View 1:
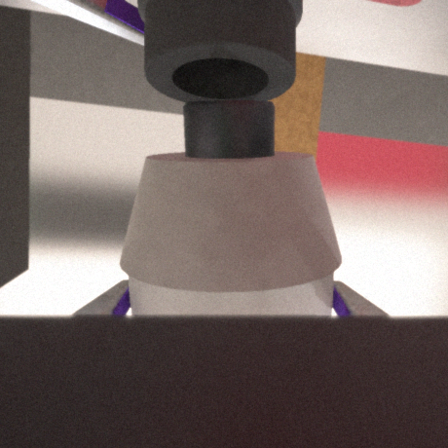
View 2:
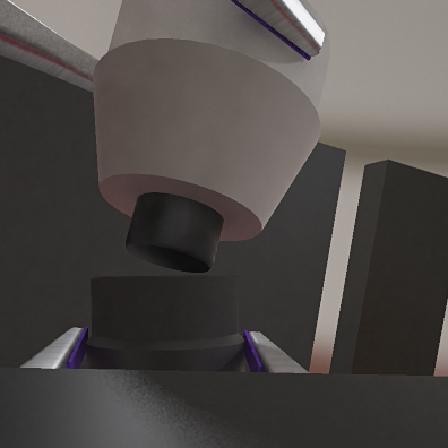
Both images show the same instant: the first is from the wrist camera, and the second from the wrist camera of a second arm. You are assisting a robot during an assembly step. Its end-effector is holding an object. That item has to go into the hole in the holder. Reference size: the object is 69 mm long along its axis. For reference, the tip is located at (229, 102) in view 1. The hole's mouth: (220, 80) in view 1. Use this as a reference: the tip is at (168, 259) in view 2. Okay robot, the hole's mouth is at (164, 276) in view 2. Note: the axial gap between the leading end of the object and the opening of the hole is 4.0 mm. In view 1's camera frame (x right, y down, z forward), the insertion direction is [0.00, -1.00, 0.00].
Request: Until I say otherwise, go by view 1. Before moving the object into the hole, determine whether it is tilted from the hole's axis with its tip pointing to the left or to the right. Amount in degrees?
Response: left, 1°
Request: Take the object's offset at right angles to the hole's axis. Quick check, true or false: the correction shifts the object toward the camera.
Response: True
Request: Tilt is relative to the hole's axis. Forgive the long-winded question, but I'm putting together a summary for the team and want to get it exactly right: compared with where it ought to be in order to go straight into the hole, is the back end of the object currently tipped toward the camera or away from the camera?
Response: Away
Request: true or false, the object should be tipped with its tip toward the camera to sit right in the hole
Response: false
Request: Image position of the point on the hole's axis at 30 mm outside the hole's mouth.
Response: (220, 212)
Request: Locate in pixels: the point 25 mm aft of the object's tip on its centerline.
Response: (230, 209)
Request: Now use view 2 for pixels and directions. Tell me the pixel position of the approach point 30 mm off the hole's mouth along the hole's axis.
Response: (162, 143)
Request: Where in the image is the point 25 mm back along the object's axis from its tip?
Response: (193, 160)
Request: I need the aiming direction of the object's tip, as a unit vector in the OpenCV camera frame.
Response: [-0.24, 0.96, -0.11]
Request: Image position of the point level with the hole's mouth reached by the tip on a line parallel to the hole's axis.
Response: (168, 276)
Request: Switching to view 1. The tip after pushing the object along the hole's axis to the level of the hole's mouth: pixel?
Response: (229, 84)
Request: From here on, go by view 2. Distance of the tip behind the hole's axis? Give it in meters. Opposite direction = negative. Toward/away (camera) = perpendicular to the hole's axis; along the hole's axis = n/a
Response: 0.0028
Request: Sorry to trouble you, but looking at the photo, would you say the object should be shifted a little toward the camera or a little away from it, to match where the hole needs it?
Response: toward
